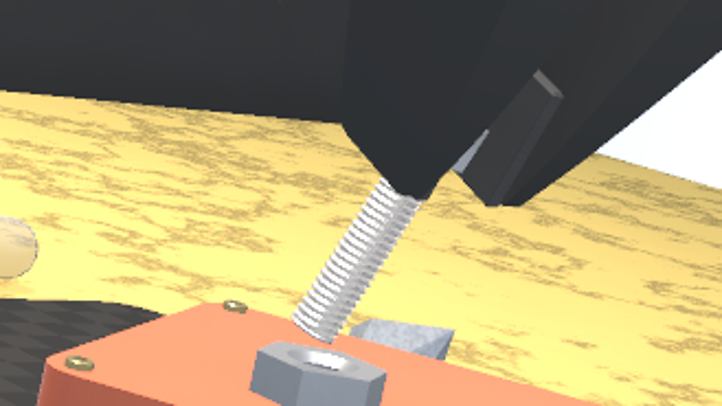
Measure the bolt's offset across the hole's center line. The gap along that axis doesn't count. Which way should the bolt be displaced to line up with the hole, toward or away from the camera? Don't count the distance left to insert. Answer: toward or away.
away
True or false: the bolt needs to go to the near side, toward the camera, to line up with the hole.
False
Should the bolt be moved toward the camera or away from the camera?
away from the camera
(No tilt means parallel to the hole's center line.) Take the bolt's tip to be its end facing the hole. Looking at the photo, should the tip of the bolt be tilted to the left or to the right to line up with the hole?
To the right.
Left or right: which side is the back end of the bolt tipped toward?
Right
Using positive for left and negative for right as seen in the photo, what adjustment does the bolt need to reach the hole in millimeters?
-2.8 mm
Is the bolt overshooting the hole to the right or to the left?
left
